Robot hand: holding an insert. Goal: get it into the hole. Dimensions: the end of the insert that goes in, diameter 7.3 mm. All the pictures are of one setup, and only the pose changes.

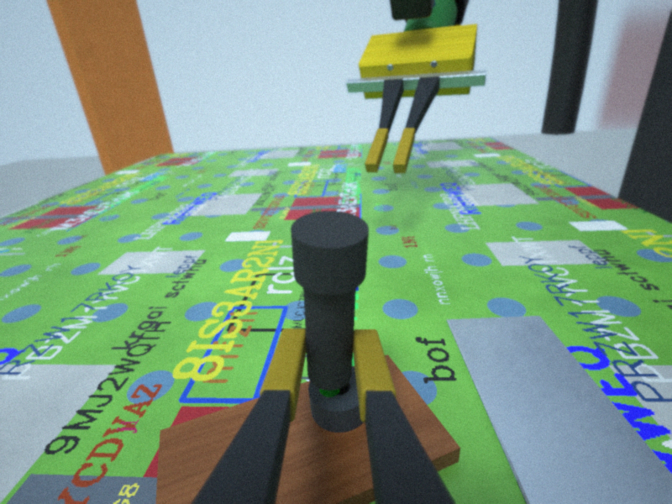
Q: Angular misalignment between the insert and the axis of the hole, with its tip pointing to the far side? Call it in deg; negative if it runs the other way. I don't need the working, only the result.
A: 7

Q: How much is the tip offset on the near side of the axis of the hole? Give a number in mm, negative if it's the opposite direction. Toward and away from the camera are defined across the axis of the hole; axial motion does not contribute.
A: 1.4
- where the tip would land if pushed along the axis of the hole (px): (329, 390)
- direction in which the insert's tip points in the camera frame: [-0.01, 0.85, 0.53]

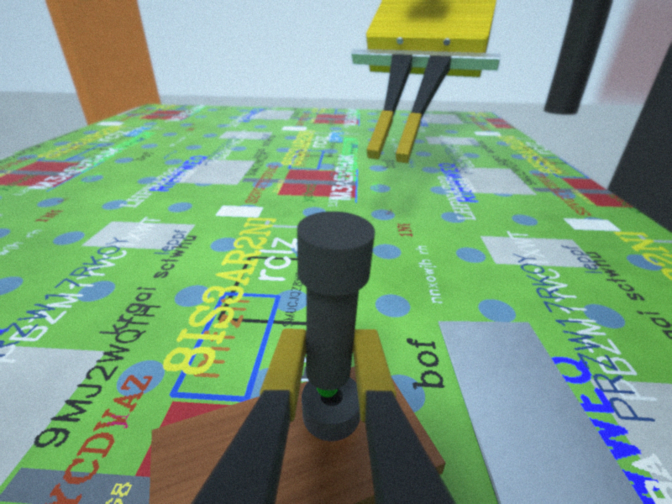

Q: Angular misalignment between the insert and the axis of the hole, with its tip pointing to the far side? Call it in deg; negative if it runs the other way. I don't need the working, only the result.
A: 0

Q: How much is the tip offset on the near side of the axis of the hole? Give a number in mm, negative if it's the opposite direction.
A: 0.6
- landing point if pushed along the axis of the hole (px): (327, 397)
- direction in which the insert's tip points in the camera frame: [-0.05, 0.84, 0.54]

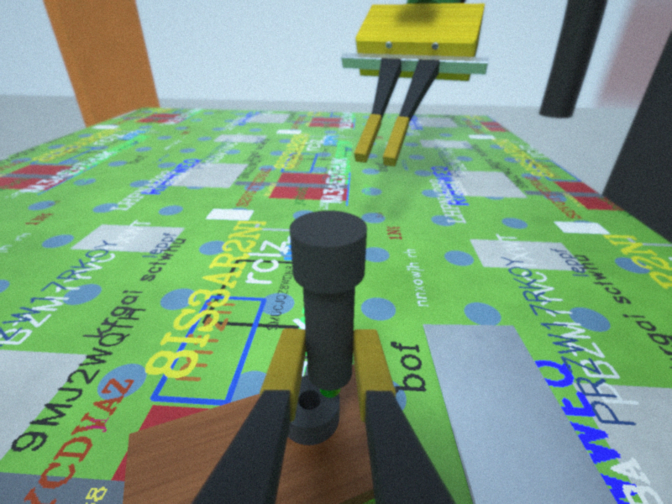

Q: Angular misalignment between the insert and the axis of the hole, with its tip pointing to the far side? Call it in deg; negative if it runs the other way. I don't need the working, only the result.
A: 0

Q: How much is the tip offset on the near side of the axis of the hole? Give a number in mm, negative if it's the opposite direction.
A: 0.5
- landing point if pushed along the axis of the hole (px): (330, 400)
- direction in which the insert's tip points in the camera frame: [0.00, 0.85, 0.53]

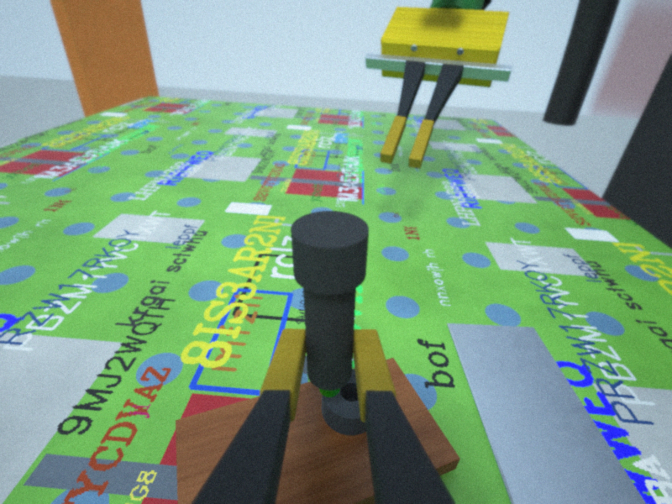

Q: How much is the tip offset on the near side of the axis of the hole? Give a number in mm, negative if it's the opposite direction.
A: 5.5
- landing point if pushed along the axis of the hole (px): (328, 402)
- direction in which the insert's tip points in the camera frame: [-0.01, 0.85, 0.53]

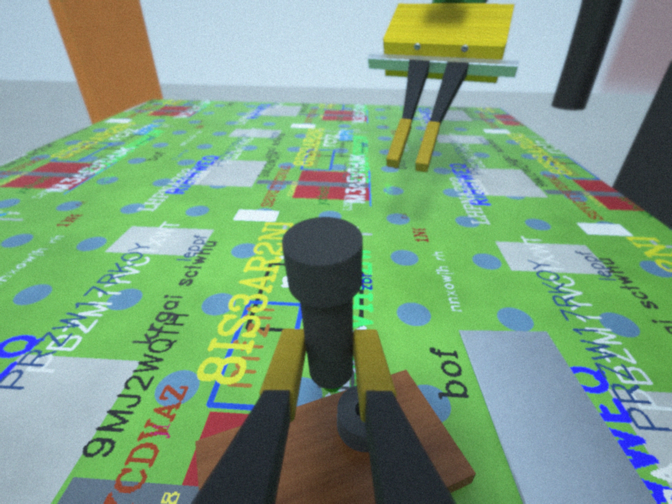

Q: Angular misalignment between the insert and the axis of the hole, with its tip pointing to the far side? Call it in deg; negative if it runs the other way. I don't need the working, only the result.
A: 5
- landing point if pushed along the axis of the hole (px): (332, 407)
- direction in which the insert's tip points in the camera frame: [0.03, 0.78, 0.62]

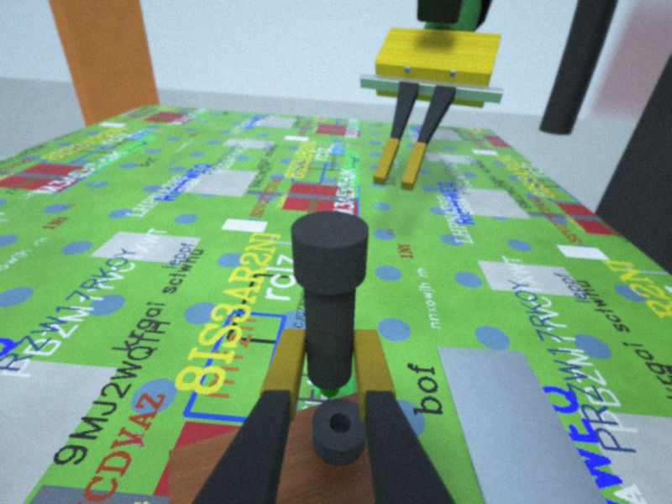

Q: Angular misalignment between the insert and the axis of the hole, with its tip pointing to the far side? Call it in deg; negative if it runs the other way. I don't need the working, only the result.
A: 0

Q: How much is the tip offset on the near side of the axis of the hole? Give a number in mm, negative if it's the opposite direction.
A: 1.2
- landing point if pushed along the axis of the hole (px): (327, 424)
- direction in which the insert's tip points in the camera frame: [-0.01, 0.85, 0.53]

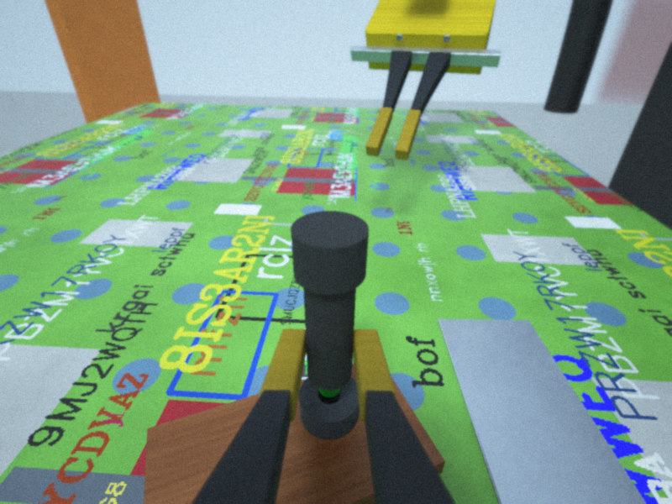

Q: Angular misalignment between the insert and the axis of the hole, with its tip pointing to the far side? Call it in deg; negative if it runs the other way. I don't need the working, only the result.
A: 0

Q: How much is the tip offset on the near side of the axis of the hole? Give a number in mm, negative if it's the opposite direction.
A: 0.0
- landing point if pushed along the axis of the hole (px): (329, 394)
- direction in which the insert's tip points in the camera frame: [-0.01, 0.85, 0.53]

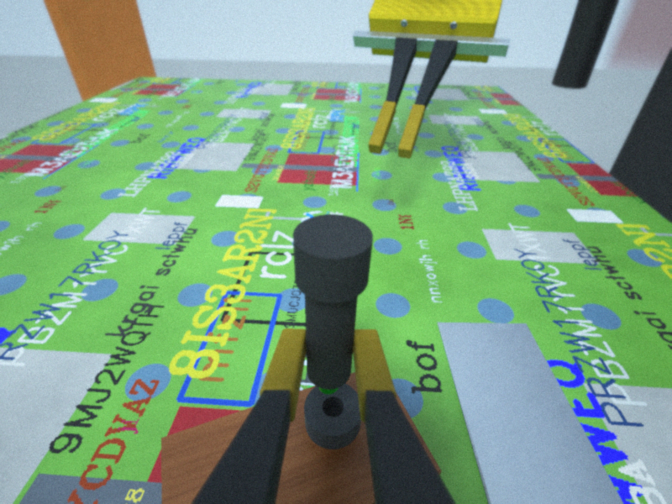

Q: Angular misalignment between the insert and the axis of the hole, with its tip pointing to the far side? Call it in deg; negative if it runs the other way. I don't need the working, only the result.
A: -1

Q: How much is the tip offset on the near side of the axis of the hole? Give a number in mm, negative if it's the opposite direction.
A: -0.8
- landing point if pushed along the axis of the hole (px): (328, 404)
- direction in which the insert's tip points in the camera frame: [-0.03, 0.81, 0.59]
